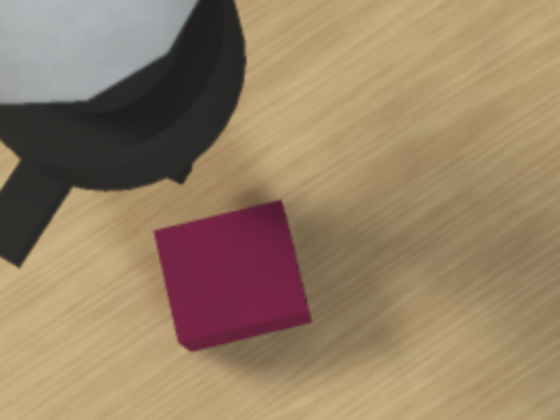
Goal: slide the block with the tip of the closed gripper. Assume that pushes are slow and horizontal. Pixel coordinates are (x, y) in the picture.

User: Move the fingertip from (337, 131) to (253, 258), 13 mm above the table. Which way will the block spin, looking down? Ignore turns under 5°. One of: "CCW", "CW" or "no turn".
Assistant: no turn
